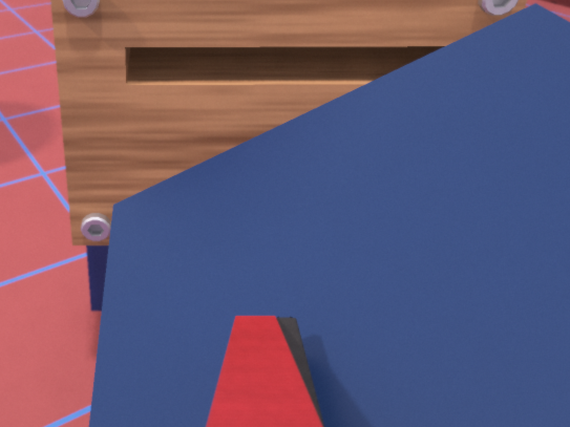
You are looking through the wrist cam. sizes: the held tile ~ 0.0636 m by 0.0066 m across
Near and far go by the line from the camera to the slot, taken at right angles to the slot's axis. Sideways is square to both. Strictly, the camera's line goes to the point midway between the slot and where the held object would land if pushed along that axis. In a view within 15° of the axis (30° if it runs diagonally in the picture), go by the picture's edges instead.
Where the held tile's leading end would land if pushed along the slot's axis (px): [281, 58]
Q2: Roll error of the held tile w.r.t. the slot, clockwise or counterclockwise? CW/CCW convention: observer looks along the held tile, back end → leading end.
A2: Counterclockwise
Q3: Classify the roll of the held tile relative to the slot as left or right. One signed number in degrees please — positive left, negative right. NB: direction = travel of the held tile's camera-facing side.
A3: 30
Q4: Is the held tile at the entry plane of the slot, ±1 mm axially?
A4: No
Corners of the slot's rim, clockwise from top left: [125, 47], [483, 46], [473, 84], [126, 85]
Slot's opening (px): [301, 65]
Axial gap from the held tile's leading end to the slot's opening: 27.1 mm
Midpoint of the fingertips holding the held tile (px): [405, 332]
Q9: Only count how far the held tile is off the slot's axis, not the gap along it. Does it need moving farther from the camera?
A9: Yes.
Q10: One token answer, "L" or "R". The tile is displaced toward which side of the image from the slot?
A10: L
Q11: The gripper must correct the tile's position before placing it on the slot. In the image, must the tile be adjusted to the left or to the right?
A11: To the right
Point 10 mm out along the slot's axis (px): [313, 89]
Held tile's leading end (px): [314, 130]
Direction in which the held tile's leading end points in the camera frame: [0.01, -0.48, 0.88]
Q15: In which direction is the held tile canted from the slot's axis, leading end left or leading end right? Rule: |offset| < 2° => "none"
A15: none
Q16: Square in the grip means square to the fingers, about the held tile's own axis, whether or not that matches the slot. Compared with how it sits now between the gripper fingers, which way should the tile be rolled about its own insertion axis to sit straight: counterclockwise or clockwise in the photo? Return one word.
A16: clockwise
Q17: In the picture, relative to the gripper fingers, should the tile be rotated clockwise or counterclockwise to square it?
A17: It should be rotated clockwise.
